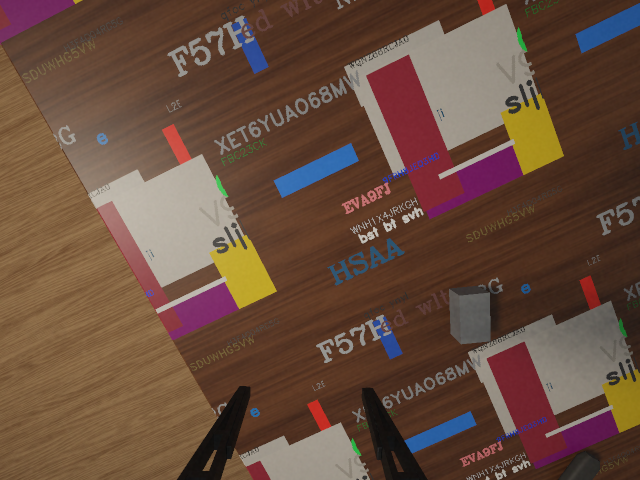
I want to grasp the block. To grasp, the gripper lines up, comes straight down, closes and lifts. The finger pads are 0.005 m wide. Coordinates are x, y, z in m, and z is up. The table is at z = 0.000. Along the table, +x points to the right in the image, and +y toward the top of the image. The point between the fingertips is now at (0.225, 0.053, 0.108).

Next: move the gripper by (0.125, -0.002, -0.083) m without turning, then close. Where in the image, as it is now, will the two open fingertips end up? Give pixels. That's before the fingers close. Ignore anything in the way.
(450, 319) and (518, 320)

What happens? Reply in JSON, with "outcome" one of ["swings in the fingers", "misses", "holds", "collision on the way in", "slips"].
{"outcome": "misses"}

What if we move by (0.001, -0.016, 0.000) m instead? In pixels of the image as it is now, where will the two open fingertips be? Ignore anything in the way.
(254, 424) and (364, 425)

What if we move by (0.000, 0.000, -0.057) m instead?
(267, 335) and (347, 336)
